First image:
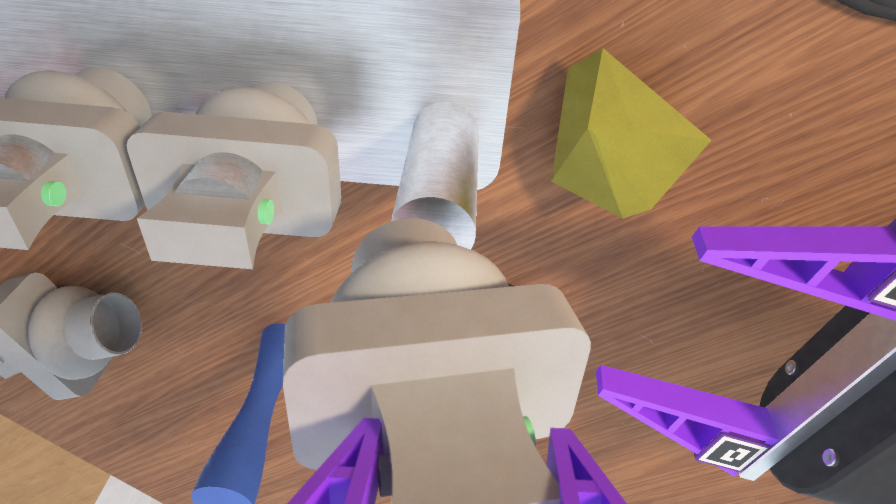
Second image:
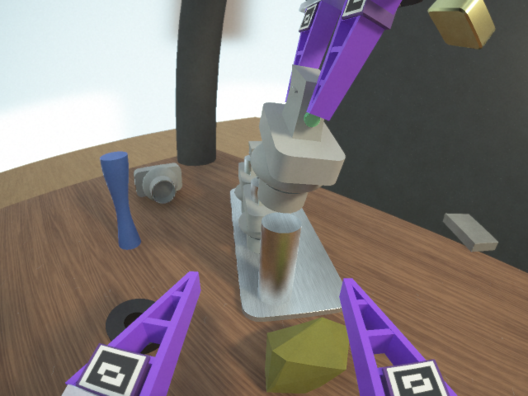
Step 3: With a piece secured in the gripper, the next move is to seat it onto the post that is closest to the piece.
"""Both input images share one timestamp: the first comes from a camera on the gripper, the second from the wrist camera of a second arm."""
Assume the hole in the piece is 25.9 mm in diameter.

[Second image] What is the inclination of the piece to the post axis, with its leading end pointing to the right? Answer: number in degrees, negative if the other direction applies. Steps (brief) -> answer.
Leading end at (281, 196)
50 mm back along its center line: (301, 119)
If it were straight, that would be at (287, 111)
The difference has a component of 14.2 px to the right
At about 1.97 px/mm, that's 14.2 / 1.97 = 7.2 mm
Its rear end leans asin(7.2 / 50) = 8° that way, so its leading end points to the left
Answer: -8
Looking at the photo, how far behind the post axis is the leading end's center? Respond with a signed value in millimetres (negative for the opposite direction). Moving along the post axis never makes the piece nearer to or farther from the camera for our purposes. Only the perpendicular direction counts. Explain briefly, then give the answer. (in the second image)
The second image: leading end at (281, 196), post at (281, 222)
The first image: leading end at (406, 264), post at (432, 233)
Let g be the gap along the axis, d the offset away from the second image's camera, and s the offset to the right in the second image
s ≈ -1.6 mm
In the second image it looks 14.8 mm out along the axis: 0.86 g + 0.51 d = 14.8
In the first image it looks -5.5 mm across the axis (right is positive): -0.98 d + 0.18 s = -5.5
Solving: g = 14.1 mm, d = 5.3 mm
Answer: 5.3
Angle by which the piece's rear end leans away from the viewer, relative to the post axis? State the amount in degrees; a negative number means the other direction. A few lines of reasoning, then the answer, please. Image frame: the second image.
If it were straight, the piece would be seen about 64° from end-on
It's seen about 51° from end-on
Its rear end leans 64 - 51 = 13° toward the viewer, so its leading end points away from the viewer
Answer: -13
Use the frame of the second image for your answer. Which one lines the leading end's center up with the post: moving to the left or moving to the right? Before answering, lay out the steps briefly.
Leading end at (281, 196), post at (281, 222)
Gap along the axis ≈ 14.1 mm
Pushed straight on, it lands at (279, 217)
Its miss has a component of 2.7 px to the left
Scale that way ≈ 1.66 px/mm
Offset = 2.7 / 1.66 = 1.6 mm
Answer: right
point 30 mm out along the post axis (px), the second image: (285, 174)
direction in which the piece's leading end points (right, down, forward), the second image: [-0.16, 0.76, 0.63]
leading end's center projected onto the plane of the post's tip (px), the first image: (412, 232)
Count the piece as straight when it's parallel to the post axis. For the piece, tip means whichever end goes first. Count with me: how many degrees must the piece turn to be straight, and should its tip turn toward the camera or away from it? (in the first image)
6 degrees, toward the camera.
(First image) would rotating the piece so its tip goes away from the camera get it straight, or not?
no
